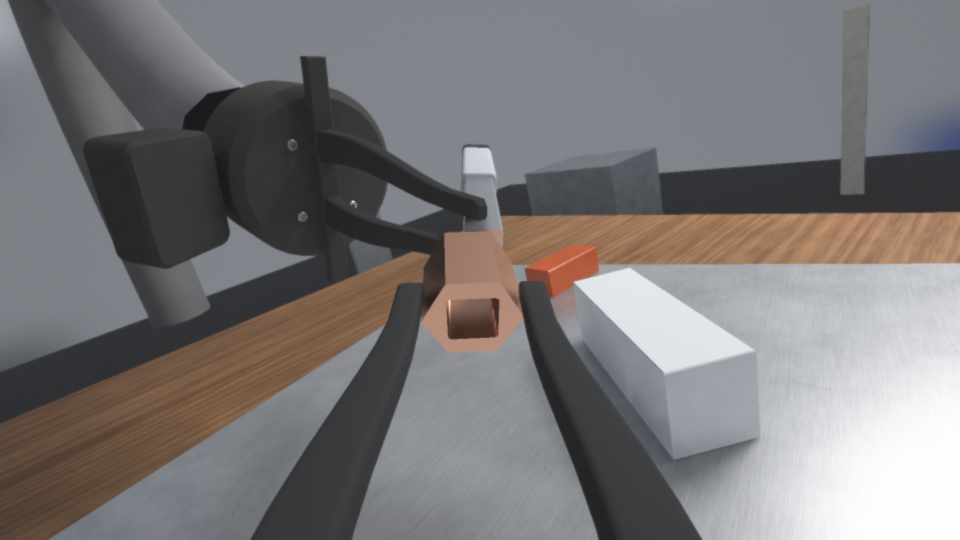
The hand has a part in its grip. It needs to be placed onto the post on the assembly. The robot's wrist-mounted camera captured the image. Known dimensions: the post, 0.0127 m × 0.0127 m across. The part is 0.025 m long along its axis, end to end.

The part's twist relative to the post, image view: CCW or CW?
CCW
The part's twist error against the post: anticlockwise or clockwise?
The twist error is anticlockwise.
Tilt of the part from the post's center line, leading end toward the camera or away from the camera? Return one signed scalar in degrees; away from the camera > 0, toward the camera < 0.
-10.0
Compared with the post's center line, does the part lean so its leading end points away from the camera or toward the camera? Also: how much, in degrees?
toward, 10.0°
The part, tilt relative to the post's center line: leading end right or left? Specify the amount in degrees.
left, 2.5°
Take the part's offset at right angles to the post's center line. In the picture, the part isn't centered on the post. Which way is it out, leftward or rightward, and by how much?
Leftward, 4.8 mm
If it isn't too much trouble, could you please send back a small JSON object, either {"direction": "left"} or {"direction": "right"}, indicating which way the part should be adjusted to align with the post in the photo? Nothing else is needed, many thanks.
{"direction": "right"}
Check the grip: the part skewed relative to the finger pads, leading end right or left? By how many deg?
left, 2.8°
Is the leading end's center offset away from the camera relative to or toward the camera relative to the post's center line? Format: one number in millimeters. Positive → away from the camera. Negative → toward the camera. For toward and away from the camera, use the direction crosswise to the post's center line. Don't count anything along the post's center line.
-0.4
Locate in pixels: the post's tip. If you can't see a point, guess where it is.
[482, 247]
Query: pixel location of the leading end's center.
[468, 264]
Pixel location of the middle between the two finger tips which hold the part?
[471, 288]
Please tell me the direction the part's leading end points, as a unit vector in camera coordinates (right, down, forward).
[-0.07, -0.57, 0.82]
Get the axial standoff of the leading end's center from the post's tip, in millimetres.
13.8 mm
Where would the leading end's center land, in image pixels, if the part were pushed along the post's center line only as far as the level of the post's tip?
[468, 247]
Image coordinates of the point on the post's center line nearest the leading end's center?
[484, 265]
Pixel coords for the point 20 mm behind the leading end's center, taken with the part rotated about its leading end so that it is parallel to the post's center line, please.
[468, 296]
